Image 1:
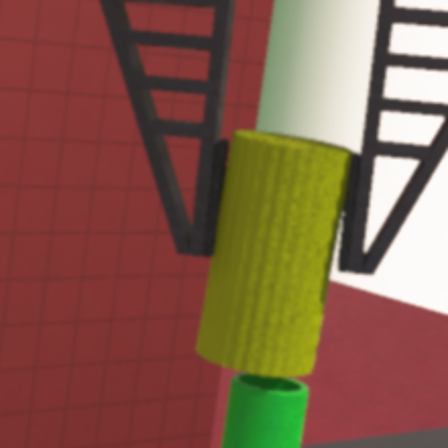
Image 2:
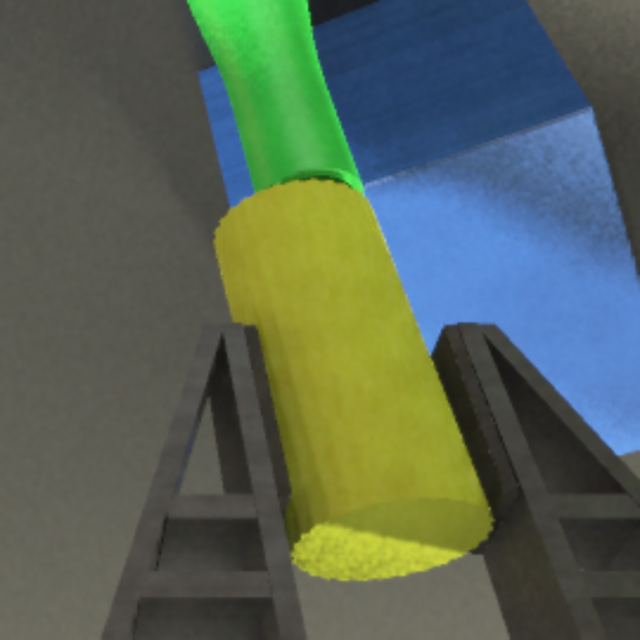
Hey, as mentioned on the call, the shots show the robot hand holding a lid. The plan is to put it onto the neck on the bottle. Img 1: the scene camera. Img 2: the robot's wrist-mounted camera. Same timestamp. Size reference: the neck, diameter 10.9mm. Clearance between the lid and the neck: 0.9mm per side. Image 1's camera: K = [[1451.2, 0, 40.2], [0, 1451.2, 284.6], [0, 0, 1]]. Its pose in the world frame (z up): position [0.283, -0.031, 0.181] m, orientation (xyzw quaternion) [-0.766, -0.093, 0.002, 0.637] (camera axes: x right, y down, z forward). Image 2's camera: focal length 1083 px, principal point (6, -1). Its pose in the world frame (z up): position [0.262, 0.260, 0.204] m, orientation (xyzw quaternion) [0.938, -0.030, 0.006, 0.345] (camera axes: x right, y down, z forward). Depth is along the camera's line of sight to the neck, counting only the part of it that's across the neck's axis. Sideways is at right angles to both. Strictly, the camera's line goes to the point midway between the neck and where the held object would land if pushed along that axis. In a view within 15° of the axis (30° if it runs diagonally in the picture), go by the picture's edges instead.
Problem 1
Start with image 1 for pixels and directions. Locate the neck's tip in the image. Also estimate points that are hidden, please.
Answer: (270, 382)
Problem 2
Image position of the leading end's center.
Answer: (254, 358)
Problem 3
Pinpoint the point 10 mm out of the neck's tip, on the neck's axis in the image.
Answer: (280, 313)
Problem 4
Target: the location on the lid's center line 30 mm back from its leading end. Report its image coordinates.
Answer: (292, 146)
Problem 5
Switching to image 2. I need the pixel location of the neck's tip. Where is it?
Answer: (312, 203)
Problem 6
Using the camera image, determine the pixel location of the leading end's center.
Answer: (293, 229)
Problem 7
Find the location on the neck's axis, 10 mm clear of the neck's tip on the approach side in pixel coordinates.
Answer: (337, 284)
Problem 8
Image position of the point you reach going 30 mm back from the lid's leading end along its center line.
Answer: (388, 532)
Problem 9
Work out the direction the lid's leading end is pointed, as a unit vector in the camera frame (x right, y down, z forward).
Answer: [-0.06, -0.67, 0.74]
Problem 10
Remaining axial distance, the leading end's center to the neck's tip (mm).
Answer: 3.1 mm
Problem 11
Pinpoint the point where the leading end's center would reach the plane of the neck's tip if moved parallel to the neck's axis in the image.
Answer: (286, 206)
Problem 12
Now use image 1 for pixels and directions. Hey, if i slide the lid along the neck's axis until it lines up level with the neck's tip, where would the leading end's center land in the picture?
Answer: (250, 380)
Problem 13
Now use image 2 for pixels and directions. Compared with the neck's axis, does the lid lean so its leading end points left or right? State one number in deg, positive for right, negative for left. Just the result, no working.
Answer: -1.2
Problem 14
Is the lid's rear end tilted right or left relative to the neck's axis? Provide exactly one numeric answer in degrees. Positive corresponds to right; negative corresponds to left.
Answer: +1.2
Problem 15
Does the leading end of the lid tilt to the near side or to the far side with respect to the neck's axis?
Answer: Near side
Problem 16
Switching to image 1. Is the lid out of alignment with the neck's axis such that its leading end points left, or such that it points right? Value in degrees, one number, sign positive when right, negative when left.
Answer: -1.8
